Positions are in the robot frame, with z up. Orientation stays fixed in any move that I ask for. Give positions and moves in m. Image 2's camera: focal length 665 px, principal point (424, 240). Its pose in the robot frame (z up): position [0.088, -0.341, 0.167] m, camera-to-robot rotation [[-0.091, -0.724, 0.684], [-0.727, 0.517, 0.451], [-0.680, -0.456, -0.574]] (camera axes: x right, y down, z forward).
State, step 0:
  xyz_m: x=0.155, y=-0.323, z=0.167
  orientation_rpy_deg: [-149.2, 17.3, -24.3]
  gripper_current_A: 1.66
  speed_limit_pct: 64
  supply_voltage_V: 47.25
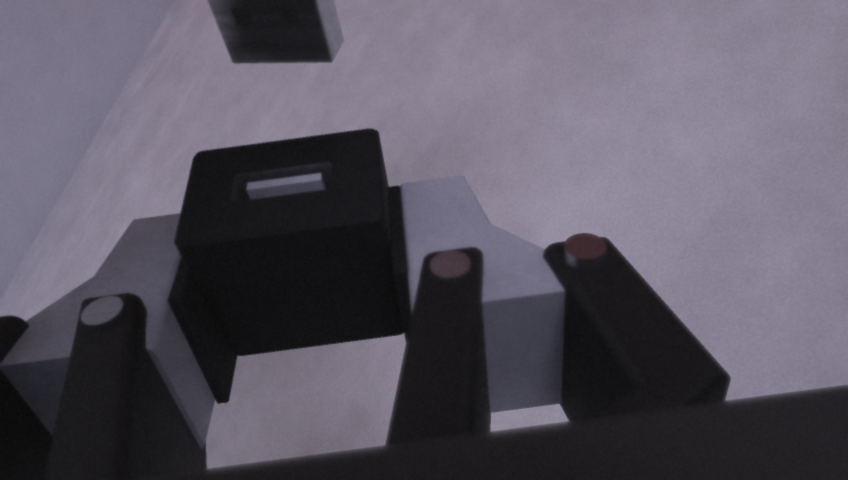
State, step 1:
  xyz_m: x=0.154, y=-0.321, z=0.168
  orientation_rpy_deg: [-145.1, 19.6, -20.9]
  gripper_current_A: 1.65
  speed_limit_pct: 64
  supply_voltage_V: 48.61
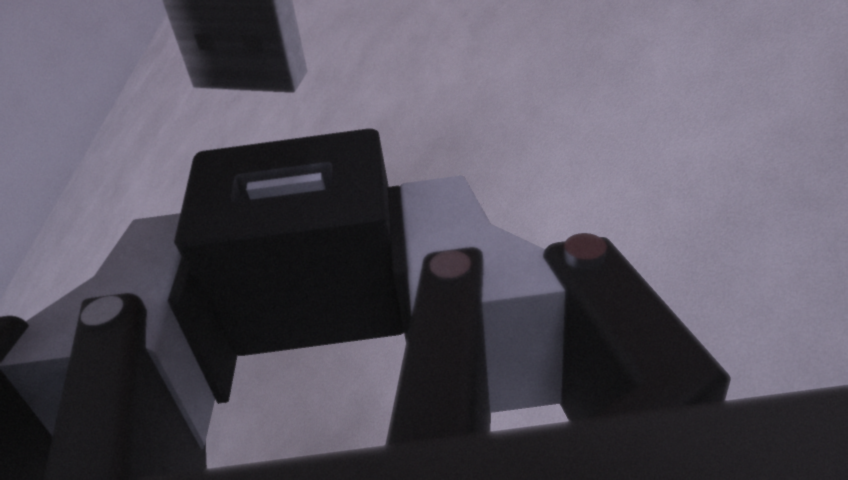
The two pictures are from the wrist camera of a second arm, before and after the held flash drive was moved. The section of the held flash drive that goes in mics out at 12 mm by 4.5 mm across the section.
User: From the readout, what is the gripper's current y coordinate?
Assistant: -0.321 m

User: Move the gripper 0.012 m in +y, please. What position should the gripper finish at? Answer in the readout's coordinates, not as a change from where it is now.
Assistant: x=0.154, y=-0.309, z=0.168

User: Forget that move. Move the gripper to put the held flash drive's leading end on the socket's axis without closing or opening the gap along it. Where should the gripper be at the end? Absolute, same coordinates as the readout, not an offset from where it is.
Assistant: x=0.154, y=-0.321, z=0.168

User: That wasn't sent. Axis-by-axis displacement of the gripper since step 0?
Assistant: x=-0.001, y=0.002, z=0.001

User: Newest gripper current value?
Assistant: 1.65 A
